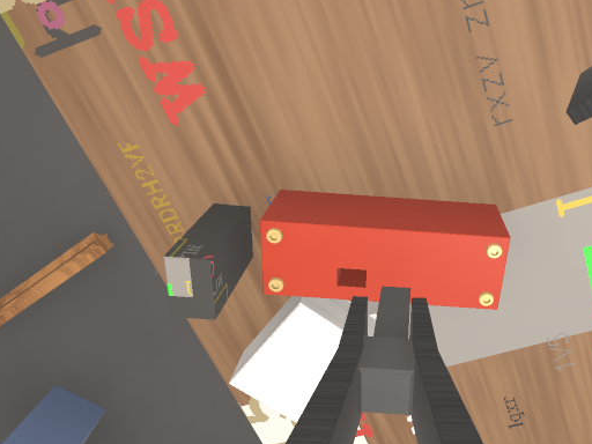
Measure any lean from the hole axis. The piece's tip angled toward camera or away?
away
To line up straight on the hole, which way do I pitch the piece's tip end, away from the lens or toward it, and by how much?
Toward the lens, 3°
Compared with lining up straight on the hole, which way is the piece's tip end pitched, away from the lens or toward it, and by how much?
Away from the lens, 3°
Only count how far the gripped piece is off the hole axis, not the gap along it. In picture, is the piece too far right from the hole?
Yes
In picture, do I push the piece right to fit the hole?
No
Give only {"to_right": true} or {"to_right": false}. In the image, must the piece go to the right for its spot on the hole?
{"to_right": false}
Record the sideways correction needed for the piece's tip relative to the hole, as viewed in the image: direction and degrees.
Left, 2°
